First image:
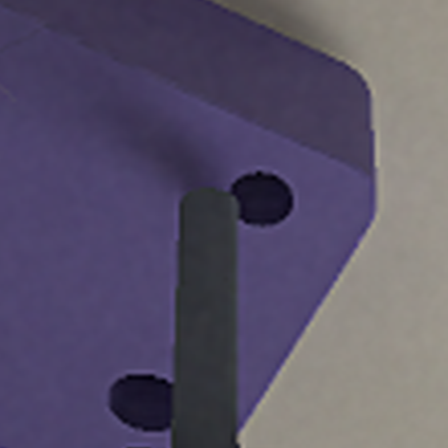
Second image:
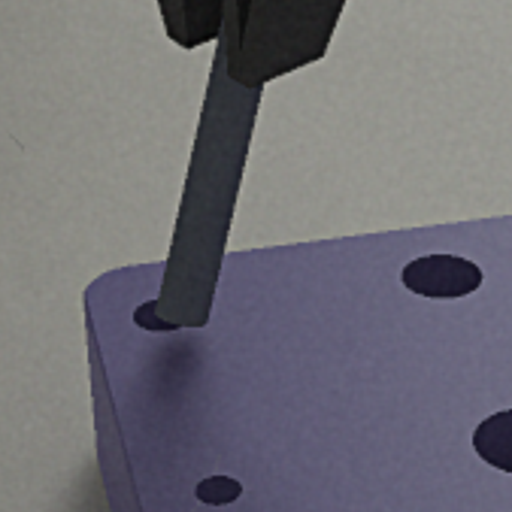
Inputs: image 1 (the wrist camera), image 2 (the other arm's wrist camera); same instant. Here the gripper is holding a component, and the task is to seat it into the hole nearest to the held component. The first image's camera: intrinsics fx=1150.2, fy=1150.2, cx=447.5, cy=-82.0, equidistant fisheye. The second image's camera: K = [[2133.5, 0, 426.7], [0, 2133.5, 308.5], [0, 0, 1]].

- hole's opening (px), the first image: (260, 199)
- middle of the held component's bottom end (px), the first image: (209, 205)
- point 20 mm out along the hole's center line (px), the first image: (249, 310)
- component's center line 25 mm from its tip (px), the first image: (205, 411)
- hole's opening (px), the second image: (162, 315)
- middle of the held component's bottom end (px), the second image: (181, 317)
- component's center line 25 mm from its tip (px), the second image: (227, 119)
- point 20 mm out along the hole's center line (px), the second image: (153, 173)
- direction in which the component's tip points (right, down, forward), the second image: [-0.25, 0.93, 0.29]
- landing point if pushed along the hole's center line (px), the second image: (182, 337)
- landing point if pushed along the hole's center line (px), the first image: (211, 190)
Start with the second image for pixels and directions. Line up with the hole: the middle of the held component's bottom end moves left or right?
left
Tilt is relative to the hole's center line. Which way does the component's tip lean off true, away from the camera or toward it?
Toward
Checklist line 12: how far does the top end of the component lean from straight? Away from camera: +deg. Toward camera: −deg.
14°
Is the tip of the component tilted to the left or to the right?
The tip is tilted to the left.
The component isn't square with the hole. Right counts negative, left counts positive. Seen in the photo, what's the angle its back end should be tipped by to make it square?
16°
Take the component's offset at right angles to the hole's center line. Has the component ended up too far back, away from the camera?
No
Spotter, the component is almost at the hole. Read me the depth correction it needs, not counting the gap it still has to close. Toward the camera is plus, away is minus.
-5.1 mm
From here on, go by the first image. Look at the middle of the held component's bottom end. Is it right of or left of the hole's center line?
left
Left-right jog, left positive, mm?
-5.6 mm
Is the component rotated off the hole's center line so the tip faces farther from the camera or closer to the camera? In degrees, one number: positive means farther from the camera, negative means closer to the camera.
-20
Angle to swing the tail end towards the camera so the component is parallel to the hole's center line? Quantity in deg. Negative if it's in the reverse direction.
20
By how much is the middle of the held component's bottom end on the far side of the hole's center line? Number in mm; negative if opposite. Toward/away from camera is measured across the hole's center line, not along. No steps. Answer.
-0.2
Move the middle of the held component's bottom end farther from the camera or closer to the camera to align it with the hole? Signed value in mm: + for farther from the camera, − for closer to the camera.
0.2
